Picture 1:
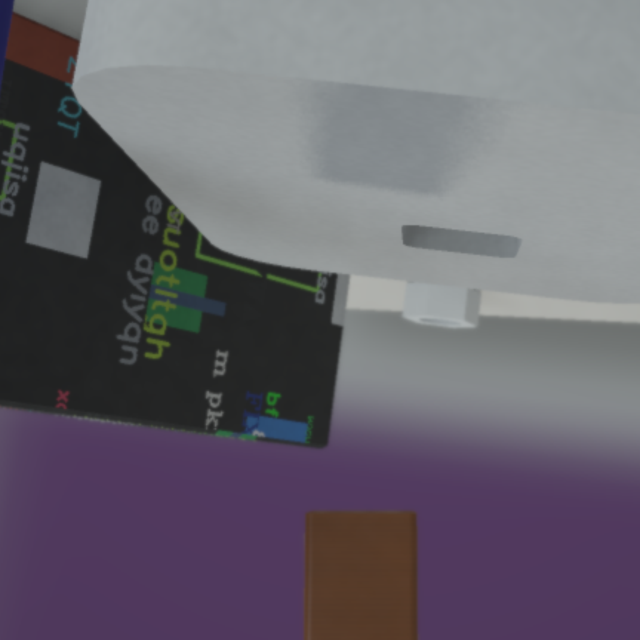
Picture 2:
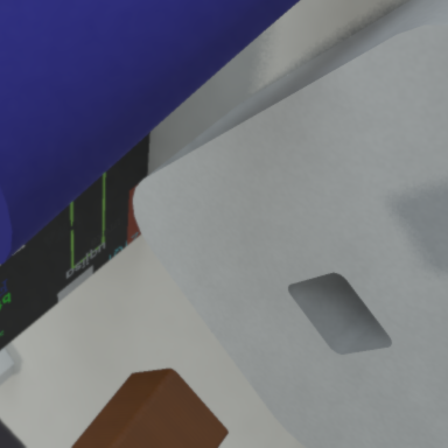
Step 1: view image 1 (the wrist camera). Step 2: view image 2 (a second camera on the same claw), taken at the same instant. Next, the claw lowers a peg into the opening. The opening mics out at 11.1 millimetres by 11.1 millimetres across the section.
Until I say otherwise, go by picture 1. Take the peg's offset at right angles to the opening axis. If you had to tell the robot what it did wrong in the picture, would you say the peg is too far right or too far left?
I'd say it's too far left.
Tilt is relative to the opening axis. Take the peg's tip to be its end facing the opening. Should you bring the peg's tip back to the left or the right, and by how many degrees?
The right, 7°
